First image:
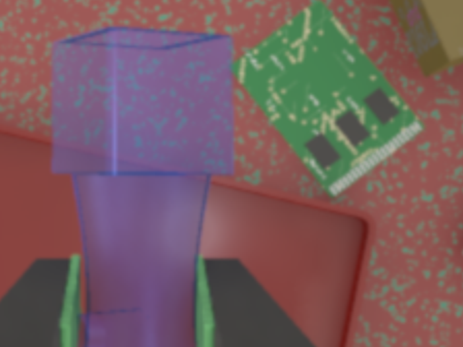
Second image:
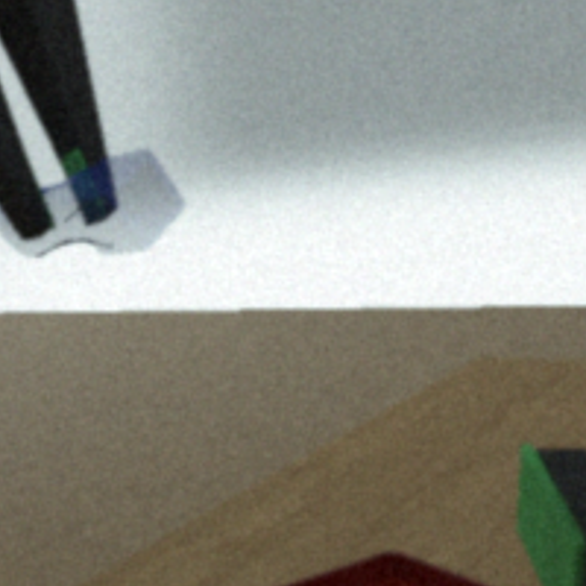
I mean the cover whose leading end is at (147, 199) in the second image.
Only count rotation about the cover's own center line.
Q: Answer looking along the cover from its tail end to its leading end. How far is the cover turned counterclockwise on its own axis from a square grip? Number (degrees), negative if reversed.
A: -28
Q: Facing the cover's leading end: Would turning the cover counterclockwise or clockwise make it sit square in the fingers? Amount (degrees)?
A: 28° clockwise
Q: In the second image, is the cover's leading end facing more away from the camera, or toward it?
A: Toward
